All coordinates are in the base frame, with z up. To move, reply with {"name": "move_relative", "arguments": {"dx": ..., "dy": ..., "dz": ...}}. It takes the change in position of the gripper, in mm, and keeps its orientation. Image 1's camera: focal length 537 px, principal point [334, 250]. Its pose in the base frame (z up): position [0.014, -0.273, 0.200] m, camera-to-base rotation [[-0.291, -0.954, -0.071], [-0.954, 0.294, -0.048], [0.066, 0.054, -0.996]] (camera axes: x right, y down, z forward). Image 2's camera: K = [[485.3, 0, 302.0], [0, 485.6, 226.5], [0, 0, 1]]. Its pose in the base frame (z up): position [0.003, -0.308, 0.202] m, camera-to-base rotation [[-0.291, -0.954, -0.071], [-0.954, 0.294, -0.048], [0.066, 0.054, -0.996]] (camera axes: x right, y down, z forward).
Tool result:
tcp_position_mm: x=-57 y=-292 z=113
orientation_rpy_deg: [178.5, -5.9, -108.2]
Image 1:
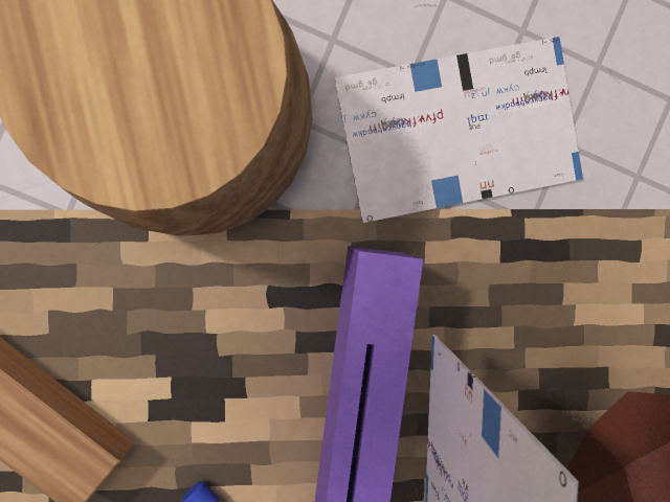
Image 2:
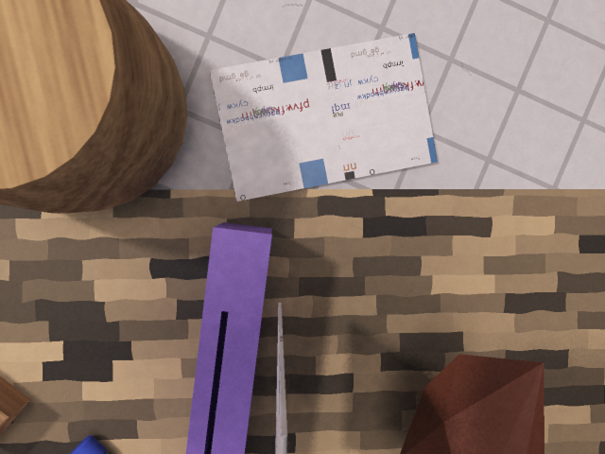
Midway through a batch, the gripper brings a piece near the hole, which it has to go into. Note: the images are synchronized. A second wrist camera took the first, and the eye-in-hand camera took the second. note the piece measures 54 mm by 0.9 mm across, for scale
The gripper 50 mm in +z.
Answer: {"name": "move_relative", "arguments": {"dx": 0, "dy": 0, "dz": 50}}

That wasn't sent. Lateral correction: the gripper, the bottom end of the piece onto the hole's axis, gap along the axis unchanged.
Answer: {"name": "move_relative", "arguments": {"dx": 2, "dy": 22, "dz": 0}}
